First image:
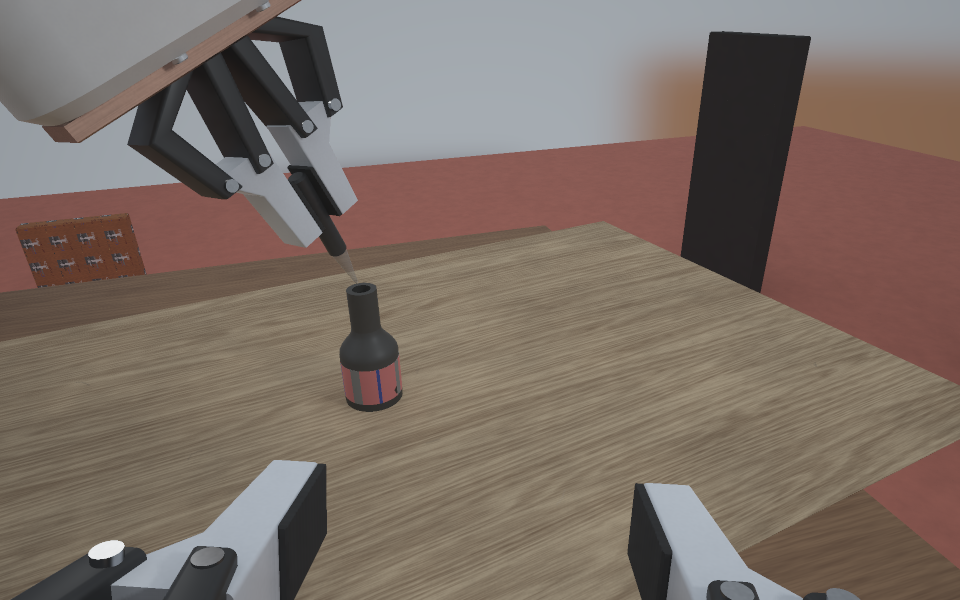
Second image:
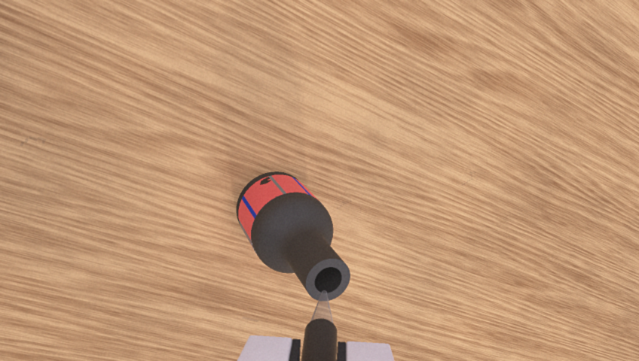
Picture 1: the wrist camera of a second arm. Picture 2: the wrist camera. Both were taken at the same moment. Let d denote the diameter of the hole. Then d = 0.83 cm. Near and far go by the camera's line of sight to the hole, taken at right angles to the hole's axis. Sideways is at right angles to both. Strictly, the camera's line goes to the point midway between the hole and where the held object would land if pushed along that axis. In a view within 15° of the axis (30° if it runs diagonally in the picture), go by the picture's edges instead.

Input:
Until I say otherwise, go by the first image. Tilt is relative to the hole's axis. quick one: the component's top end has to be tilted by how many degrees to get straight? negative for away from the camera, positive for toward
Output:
-15°
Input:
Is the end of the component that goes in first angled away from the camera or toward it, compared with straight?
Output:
away
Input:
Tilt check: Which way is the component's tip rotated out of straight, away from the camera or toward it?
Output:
The tip is rotated 15° away from the camera.
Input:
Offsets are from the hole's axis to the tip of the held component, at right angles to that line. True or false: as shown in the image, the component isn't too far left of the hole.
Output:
False
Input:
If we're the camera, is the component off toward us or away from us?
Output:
toward us
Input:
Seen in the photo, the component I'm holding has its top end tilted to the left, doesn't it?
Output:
Yes
